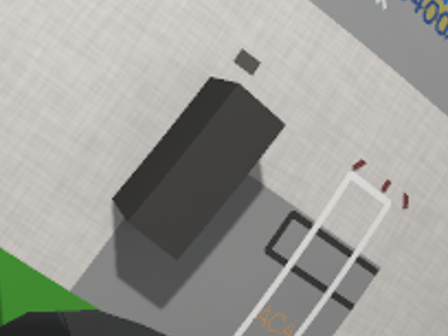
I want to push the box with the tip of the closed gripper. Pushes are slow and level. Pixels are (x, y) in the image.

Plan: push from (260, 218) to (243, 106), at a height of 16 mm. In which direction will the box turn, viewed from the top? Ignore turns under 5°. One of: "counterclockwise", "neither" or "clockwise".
counterclockwise
